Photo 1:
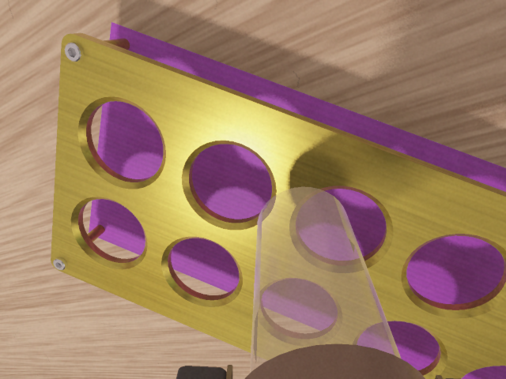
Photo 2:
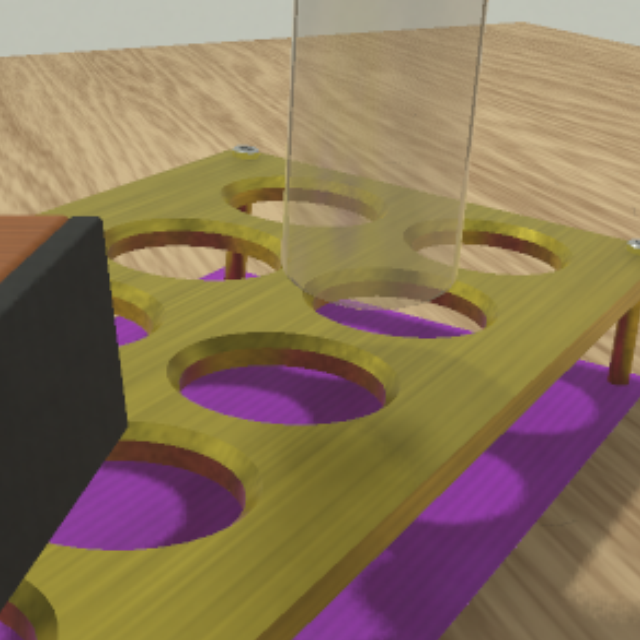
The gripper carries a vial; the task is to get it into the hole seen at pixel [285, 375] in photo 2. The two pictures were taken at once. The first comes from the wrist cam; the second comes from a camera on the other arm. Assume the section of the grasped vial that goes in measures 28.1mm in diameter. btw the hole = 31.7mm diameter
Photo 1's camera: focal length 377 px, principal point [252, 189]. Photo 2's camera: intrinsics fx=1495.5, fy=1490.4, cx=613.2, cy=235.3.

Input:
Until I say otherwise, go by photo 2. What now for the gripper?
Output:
Tilt the vial's rear end 2 deg right and 11 deg to the far side, pivoting on its leading end. Move the vial 11.3 mm left and 10.4 mm to the near side. Then guide it straight in.
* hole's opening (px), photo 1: [339, 231]
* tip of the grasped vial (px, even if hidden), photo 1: [302, 225]
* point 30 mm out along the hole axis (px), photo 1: [336, 286]
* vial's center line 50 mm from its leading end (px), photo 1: [322, 361]
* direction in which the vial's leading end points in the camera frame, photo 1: [0.04, -0.44, 0.90]
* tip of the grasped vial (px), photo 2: [370, 268]
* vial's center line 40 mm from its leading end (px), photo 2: [388, 36]
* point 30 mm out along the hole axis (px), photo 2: [303, 192]
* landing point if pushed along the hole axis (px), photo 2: [360, 356]
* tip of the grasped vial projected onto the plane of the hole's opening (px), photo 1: [307, 203]
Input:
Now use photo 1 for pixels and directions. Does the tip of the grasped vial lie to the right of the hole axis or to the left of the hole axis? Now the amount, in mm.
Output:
left, 12.3 mm
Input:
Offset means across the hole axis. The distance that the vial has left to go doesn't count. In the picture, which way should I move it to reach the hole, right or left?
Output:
right
